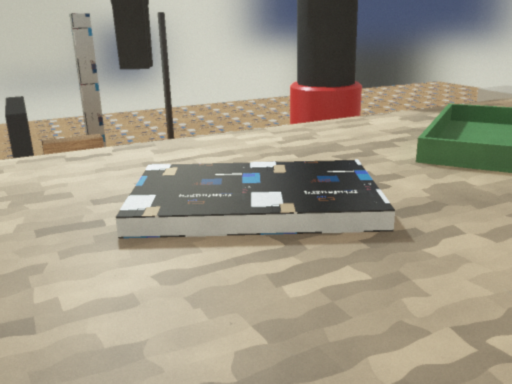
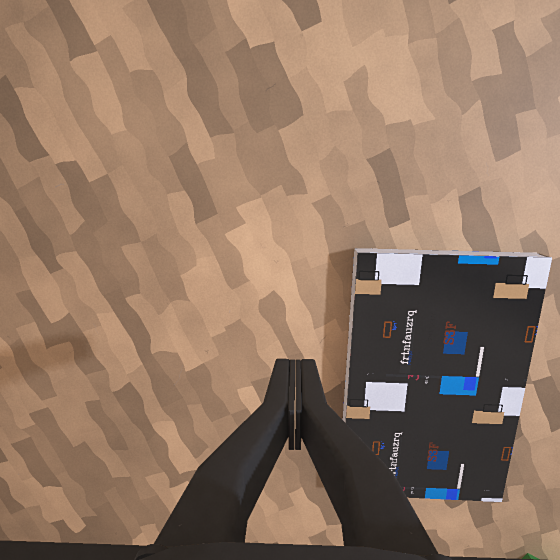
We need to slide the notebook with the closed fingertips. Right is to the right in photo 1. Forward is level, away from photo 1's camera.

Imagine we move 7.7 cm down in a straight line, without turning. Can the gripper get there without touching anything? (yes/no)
yes
